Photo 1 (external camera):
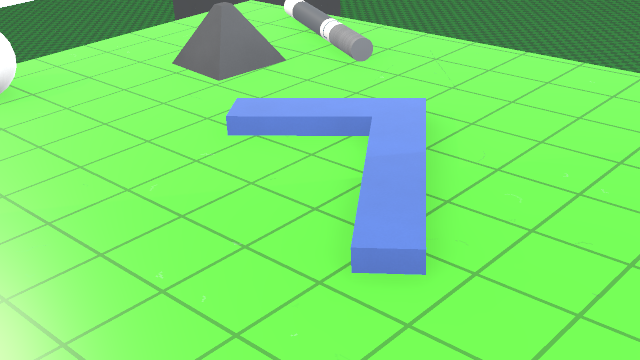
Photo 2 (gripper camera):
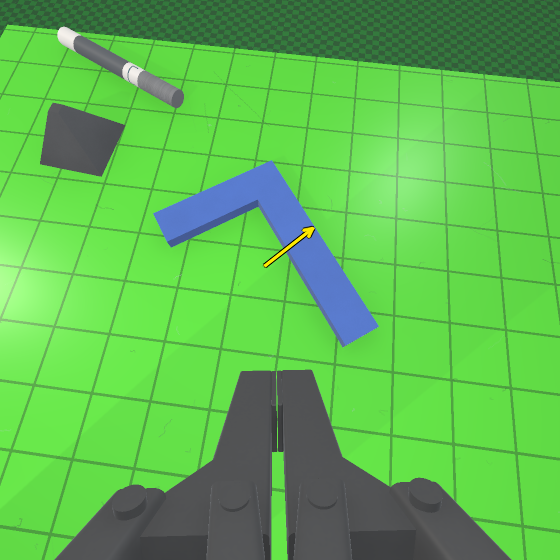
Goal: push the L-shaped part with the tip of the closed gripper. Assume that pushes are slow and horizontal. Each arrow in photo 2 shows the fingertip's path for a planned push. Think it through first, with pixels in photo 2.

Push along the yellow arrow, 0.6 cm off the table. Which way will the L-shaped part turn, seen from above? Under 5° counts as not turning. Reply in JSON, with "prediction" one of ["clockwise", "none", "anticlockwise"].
Center of mass: [271, 234]
Path: [265, 265] to [312, 228]
Looking along the push, its line passes 1.7 cm right of the center of mass.
Pushing on the right turns it counterclockwise.
Answer: {"prediction": "anticlockwise"}
